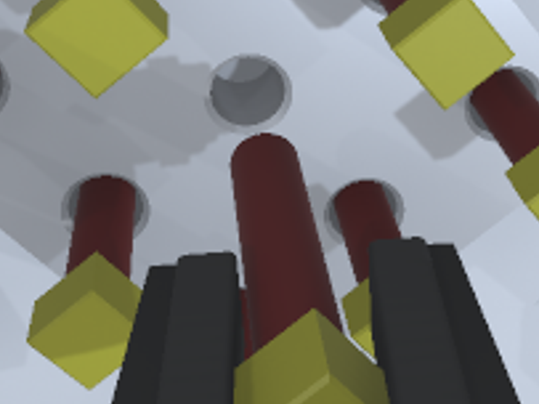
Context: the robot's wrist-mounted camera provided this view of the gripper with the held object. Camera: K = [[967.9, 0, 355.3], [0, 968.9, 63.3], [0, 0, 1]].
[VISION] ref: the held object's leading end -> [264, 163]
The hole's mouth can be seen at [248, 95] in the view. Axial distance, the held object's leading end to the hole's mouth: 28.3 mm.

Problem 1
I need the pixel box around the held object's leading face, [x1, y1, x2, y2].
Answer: [230, 133, 298, 193]
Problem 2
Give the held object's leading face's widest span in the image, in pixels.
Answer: 69
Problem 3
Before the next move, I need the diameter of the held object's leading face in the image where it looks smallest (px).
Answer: 60
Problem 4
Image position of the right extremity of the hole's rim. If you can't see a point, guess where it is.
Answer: [285, 88]
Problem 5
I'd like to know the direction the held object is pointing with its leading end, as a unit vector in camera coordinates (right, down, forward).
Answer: [-0.18, -0.38, 0.91]
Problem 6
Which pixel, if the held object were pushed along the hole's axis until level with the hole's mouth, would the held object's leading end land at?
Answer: [250, 88]
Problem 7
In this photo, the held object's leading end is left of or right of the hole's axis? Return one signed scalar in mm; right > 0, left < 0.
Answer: 0.6
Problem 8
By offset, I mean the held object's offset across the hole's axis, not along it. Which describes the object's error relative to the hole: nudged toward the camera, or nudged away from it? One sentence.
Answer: It's nudged toward the camera.
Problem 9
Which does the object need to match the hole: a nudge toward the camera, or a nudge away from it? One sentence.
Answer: It needs a nudge away from the camera.
